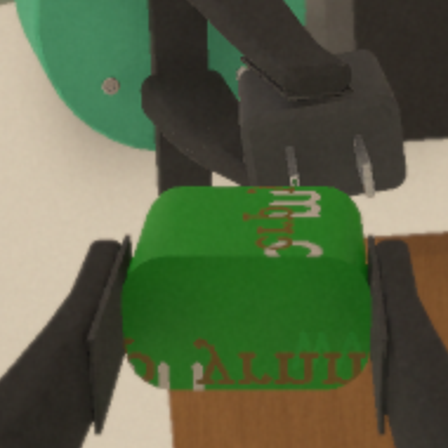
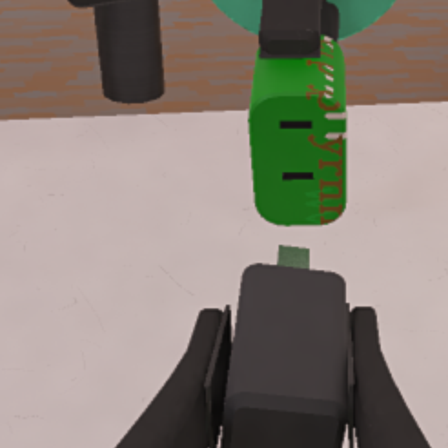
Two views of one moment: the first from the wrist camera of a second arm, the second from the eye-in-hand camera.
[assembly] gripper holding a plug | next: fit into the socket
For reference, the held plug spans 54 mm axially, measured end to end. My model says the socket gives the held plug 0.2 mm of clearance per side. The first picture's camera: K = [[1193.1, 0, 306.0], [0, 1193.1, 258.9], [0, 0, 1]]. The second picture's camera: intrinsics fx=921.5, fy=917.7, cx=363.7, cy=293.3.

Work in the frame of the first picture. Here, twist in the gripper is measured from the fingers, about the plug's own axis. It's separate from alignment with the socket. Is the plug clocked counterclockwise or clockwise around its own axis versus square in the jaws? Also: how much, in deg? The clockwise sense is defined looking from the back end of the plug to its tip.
8.8° clockwise
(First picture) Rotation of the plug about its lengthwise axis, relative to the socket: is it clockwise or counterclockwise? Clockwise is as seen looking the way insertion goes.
Clockwise
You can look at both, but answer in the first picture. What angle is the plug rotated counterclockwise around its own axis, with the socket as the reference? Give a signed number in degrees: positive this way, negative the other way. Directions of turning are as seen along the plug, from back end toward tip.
-8.8
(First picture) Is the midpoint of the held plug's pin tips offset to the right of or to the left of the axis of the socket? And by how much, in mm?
16.0 mm right
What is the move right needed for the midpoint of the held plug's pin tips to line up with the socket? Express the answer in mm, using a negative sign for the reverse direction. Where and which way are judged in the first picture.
-16.0
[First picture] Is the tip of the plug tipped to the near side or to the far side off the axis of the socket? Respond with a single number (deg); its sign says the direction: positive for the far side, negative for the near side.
+0.2
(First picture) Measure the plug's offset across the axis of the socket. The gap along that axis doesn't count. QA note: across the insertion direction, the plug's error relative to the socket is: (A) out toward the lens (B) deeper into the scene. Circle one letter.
A
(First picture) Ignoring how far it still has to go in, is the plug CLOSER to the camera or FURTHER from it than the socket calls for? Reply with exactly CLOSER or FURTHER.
CLOSER
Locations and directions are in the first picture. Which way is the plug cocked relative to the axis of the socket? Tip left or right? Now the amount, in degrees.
3.6° right
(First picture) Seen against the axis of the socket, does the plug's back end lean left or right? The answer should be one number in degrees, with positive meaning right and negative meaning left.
-3.6
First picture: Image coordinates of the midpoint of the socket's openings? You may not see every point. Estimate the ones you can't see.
[233, 243]
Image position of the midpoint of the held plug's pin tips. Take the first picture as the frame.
[332, 187]
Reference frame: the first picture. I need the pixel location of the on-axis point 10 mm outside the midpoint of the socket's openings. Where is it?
[236, 220]
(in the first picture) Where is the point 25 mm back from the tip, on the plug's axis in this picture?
[322, 142]
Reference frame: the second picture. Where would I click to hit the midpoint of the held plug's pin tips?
[290, 273]
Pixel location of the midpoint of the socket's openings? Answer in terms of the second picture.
[296, 150]
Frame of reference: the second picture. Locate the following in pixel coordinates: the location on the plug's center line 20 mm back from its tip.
[286, 335]
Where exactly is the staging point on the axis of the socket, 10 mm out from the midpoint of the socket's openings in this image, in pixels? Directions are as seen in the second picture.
[295, 176]
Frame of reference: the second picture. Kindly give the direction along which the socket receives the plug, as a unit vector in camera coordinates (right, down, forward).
[-0.03, -0.65, 0.76]
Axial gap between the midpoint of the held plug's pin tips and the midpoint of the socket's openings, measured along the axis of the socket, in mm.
21.7 mm
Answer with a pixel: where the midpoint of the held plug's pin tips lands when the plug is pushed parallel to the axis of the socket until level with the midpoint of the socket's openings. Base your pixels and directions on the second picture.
[293, 212]
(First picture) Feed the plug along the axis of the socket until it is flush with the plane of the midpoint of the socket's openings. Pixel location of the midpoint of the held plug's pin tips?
[335, 235]
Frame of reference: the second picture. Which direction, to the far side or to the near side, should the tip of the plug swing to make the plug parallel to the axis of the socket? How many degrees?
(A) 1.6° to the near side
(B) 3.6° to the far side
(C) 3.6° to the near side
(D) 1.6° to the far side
C
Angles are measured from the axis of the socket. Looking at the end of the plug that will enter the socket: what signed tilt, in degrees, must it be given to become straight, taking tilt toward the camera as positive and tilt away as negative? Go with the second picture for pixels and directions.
3.6°
